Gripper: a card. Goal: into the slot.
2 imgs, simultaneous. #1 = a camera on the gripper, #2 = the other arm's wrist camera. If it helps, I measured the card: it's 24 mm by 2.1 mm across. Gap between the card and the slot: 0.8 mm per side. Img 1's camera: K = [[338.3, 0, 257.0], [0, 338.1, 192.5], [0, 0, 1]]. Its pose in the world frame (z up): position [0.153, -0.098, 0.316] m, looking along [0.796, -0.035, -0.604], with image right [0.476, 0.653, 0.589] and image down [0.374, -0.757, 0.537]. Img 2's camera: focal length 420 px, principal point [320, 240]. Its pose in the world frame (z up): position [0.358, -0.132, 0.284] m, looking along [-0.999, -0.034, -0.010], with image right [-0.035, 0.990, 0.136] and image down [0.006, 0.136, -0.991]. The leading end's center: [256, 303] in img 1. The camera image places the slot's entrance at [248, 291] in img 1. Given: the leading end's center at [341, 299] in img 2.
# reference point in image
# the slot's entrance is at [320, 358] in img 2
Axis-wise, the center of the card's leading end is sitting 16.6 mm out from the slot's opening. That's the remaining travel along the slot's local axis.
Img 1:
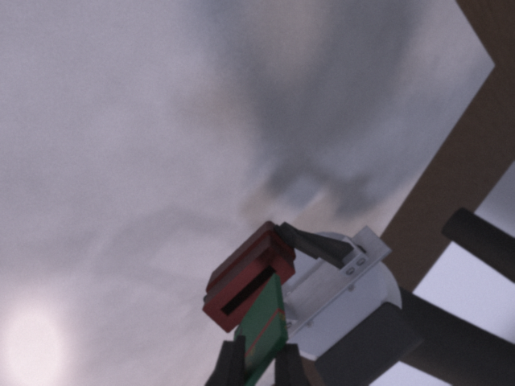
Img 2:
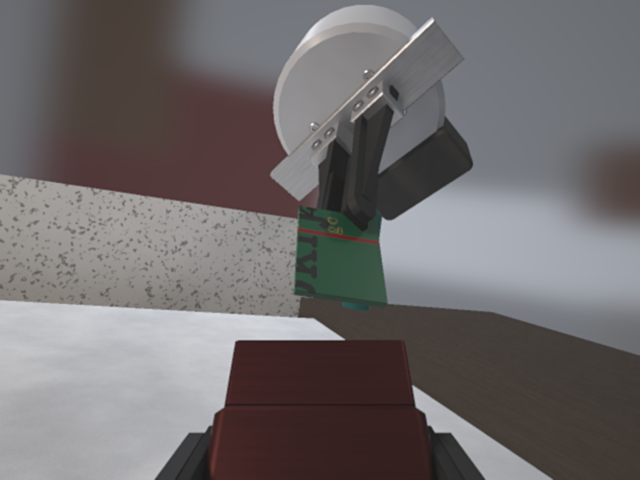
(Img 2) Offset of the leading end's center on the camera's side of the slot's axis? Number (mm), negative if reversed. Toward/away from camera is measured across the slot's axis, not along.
-0.4
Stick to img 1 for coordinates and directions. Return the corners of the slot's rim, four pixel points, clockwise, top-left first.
[220, 309], [269, 264], [276, 271], [227, 316]
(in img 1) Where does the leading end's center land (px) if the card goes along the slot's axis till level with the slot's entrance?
[258, 281]
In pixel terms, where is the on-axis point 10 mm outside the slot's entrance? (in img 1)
[246, 304]
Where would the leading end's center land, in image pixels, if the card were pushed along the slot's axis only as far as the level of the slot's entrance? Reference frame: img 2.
[343, 358]
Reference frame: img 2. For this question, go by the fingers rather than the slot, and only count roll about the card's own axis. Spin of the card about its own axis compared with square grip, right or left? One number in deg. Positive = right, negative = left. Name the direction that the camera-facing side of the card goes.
-31
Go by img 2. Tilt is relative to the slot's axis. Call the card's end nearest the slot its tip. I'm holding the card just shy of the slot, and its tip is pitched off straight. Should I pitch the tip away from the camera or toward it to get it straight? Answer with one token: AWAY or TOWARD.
TOWARD
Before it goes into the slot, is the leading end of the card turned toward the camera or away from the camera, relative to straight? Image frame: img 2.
away
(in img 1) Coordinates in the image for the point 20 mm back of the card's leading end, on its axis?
[256, 343]
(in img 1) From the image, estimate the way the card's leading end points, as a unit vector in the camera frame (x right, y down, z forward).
[0.00, -0.20, 0.98]
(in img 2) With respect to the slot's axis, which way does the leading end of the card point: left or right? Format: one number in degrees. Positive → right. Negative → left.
0
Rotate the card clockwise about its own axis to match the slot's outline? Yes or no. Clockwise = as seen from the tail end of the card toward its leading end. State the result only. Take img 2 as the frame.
Yes
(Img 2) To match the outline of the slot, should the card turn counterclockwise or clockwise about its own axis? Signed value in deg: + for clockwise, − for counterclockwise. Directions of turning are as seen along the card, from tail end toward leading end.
13
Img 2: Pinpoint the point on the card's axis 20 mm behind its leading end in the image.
[338, 242]
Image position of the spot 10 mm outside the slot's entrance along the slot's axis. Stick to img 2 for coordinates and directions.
[320, 320]
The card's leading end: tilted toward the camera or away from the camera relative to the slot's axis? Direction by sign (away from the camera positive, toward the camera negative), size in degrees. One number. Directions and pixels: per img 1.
-1
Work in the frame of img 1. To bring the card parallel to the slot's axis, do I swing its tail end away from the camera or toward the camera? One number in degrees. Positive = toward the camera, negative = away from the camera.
1
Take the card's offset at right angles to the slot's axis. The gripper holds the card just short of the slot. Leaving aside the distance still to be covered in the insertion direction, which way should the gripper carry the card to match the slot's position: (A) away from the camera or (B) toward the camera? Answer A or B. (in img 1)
A
